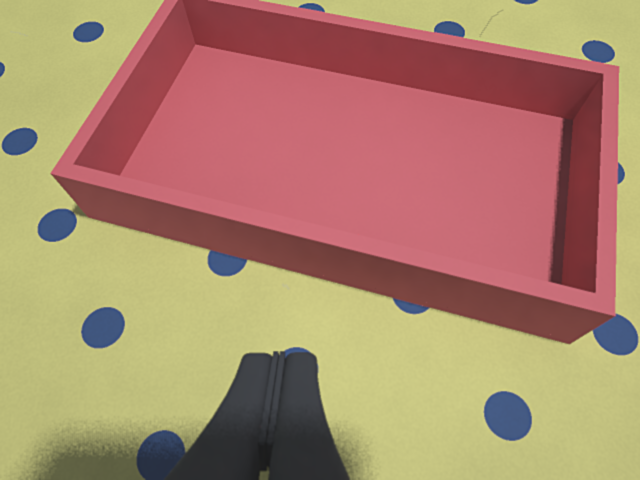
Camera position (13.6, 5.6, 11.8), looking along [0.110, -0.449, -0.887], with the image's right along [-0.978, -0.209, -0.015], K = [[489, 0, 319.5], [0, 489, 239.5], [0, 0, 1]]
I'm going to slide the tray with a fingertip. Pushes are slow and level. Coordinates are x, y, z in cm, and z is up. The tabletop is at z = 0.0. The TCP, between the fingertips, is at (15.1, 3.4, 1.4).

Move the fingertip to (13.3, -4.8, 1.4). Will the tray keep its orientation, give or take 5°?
No

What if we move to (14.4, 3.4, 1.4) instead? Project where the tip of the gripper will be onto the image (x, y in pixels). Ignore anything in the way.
(312, 372)

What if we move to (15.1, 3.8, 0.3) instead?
(280, 389)

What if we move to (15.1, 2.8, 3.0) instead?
(280, 311)

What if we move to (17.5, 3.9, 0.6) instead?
(174, 369)
